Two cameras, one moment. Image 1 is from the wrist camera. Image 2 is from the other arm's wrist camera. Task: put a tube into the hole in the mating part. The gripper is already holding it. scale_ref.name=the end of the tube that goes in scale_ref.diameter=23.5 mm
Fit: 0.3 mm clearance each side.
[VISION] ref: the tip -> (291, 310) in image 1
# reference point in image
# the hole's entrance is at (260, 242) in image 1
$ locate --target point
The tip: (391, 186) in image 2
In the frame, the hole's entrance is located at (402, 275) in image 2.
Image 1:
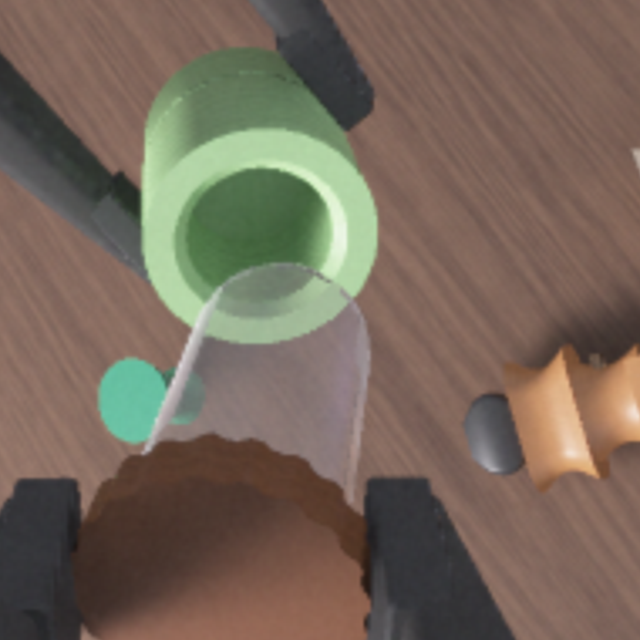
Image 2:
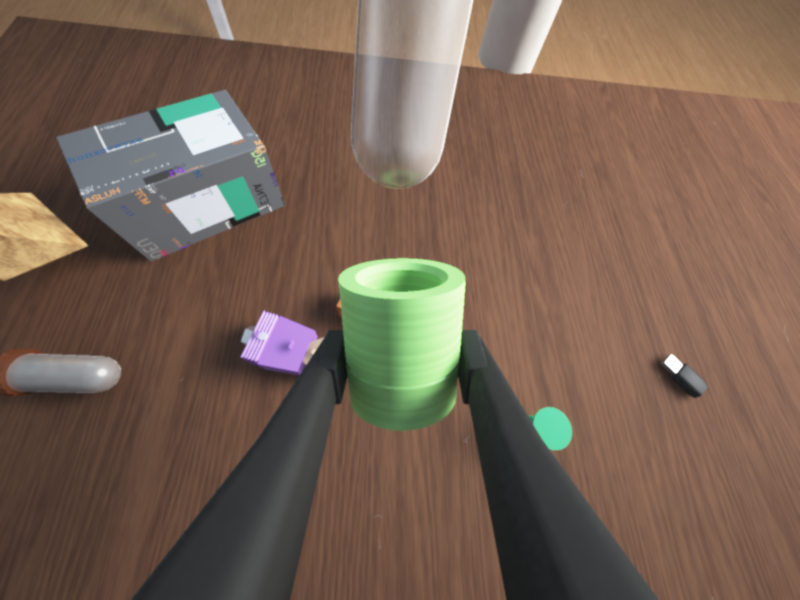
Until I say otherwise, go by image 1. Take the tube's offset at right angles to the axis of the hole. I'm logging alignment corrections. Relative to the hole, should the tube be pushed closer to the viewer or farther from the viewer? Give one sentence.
It should be pushed farther from the viewer.

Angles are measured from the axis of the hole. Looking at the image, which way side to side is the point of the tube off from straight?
Right

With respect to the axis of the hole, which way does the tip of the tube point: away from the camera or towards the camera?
Away

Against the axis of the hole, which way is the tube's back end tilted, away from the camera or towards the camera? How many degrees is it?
Towards, 4°
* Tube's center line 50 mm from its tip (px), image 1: (231, 540)
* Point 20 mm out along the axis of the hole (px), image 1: (272, 303)
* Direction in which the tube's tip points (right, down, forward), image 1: [0.17, -0.53, 0.83]
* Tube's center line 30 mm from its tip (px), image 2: (409, 47)
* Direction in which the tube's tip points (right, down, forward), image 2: [-0.16, 0.82, 0.54]
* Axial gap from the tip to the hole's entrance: 25 mm
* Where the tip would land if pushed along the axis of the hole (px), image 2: (393, 275)
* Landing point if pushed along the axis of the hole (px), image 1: (273, 233)
